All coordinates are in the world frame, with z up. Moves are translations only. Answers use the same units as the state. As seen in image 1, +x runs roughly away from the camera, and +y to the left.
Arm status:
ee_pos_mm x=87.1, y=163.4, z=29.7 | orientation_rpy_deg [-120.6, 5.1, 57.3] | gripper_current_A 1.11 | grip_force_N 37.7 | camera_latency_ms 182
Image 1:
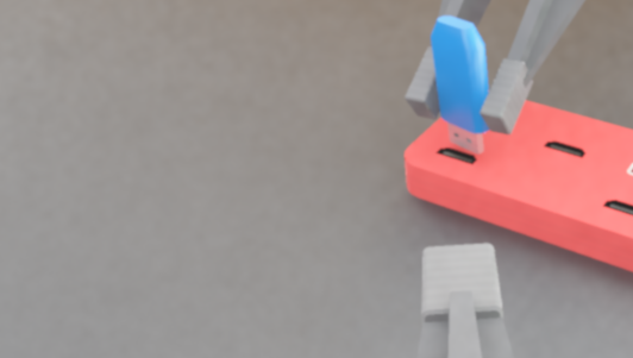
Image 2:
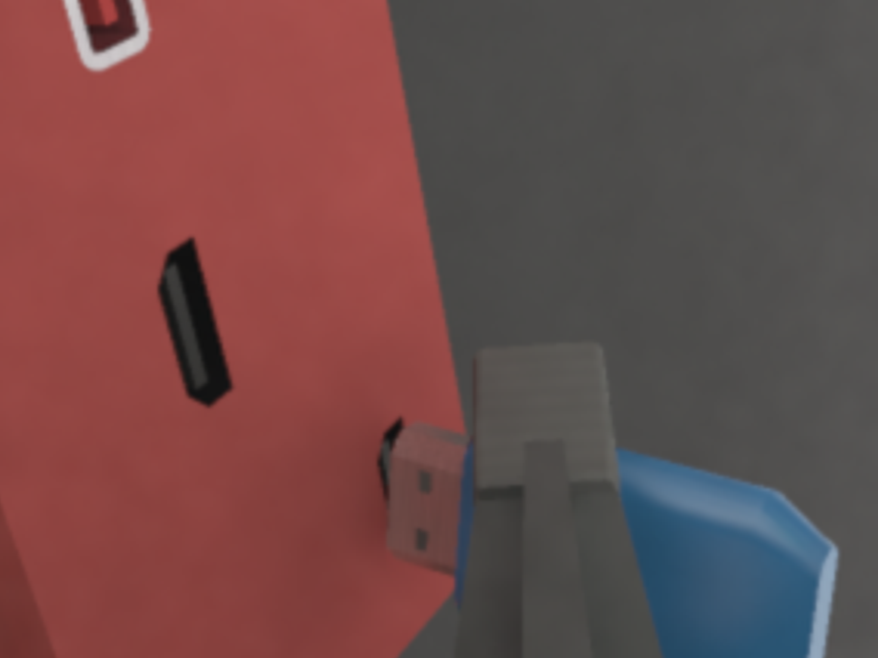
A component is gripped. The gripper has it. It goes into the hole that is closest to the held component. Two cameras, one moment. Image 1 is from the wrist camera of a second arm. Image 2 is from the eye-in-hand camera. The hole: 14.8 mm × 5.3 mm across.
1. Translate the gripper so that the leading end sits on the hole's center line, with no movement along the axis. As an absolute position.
x=85.6, y=167.3, z=29.7

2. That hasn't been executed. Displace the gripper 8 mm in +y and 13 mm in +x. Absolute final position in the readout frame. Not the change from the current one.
x=100.1, y=171.4, z=29.7
